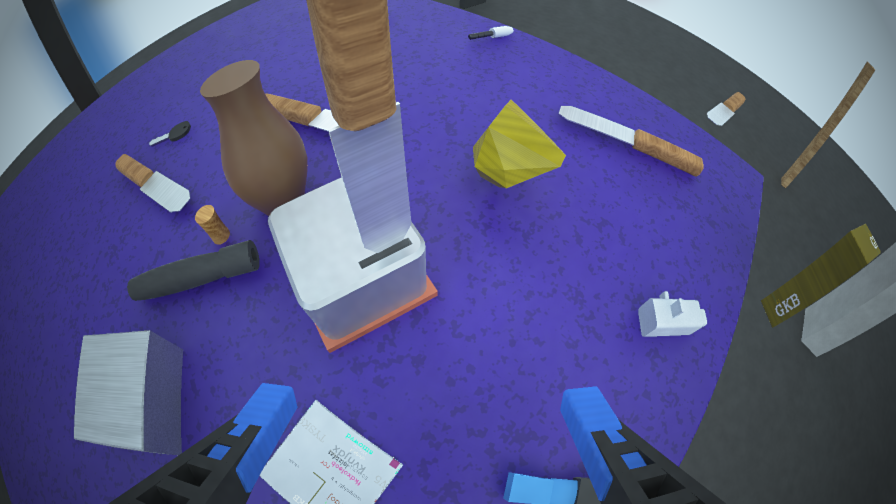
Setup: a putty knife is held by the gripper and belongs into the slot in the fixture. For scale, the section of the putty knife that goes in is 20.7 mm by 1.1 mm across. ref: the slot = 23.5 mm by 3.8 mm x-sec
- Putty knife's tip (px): (390, 245)
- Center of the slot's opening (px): (385, 252)
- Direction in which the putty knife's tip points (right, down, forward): [-0.02, 0.52, 0.85]
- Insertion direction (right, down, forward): [-0.04, 0.52, 0.86]
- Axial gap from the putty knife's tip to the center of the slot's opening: 2.8 mm
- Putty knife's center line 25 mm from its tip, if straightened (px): (383, 207)
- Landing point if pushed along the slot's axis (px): (390, 249)
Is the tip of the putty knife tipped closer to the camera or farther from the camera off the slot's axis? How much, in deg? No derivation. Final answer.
0 degrees
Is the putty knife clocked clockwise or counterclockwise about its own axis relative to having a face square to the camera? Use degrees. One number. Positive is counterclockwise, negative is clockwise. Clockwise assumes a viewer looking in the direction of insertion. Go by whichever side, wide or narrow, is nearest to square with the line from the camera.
18
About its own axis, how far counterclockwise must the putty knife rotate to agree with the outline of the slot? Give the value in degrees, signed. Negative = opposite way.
-1
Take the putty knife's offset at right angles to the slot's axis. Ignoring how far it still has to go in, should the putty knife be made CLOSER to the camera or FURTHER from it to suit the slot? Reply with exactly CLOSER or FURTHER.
CLOSER
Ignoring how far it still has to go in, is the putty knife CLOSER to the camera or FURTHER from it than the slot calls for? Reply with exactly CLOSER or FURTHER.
FURTHER
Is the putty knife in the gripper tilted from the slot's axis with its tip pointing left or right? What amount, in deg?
1 degree right
